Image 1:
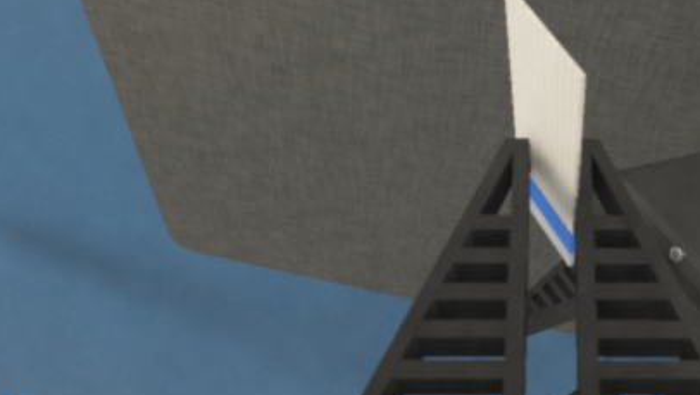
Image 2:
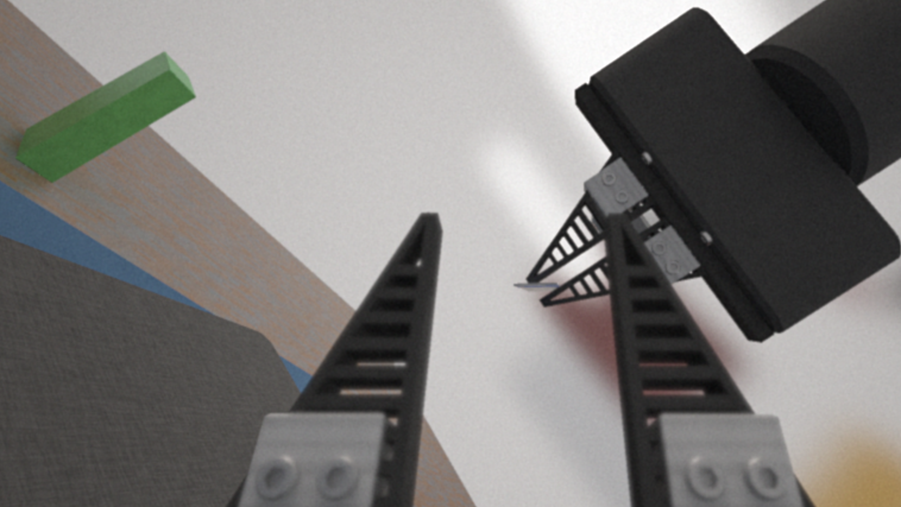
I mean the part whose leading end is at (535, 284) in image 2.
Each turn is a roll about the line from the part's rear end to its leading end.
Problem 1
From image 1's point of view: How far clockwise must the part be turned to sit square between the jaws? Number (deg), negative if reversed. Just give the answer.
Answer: 31.7
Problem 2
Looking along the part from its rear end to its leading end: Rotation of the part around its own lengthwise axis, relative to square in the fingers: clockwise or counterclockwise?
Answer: counterclockwise
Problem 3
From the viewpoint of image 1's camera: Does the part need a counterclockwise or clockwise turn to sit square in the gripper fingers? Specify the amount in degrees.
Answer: clockwise, 31.7°
